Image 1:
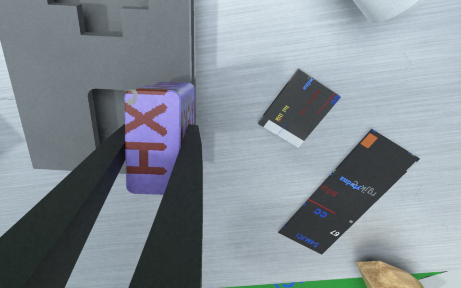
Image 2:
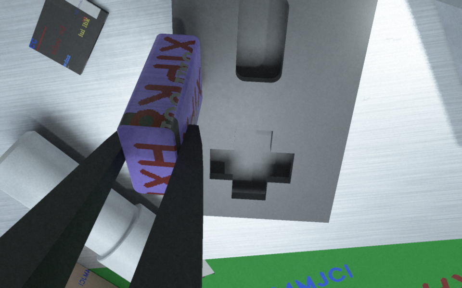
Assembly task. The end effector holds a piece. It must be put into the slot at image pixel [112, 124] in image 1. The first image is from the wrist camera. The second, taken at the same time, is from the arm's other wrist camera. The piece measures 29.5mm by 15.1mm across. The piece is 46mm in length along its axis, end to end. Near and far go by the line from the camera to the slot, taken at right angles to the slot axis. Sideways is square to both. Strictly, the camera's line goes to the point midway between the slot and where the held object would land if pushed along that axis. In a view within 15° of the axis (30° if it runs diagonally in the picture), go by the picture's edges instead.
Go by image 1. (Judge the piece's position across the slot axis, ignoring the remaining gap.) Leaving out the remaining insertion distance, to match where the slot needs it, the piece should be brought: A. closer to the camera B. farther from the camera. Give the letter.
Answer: B
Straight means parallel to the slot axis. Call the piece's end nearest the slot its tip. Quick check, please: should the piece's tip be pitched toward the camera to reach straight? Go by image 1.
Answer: Yes
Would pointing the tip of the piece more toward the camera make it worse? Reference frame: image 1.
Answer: No
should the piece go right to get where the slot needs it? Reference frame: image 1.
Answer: no
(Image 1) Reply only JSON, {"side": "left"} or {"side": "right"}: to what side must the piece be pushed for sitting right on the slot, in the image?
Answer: {"side": "left"}
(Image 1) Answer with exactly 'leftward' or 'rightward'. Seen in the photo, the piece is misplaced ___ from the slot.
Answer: rightward
